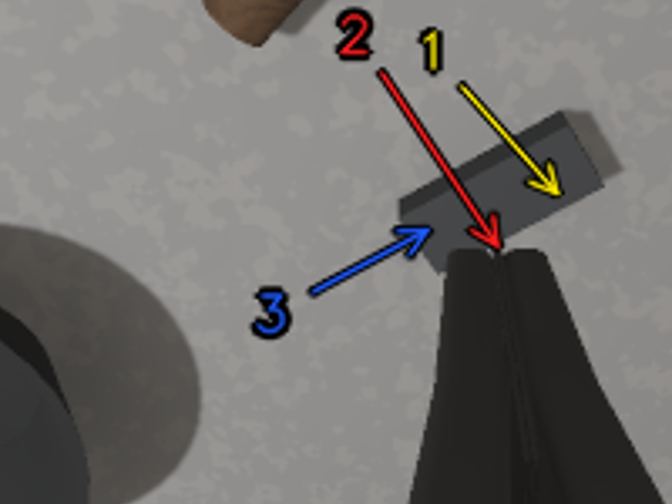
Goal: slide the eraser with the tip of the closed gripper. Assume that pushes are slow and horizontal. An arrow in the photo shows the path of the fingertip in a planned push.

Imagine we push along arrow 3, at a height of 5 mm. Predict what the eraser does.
It slides along with almost no turn.
